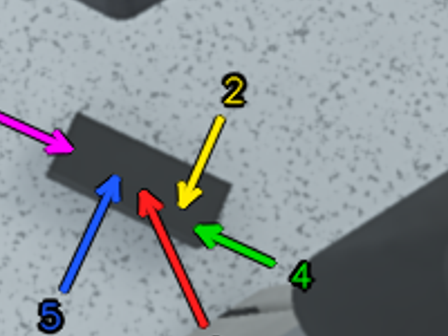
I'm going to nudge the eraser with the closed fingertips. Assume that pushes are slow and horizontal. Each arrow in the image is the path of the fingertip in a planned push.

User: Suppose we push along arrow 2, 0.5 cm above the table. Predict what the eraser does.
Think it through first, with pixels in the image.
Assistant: The push goes from (220, 119) to (182, 204).
In the image, it goes mostly down.
The center of mass is at (136, 180).
The push's line passes right of the center of mass.
Pushing down, right of the center of mass, turns it clockwise.
Answer: It slides, and turns clockwise by about 45° (seen from above).
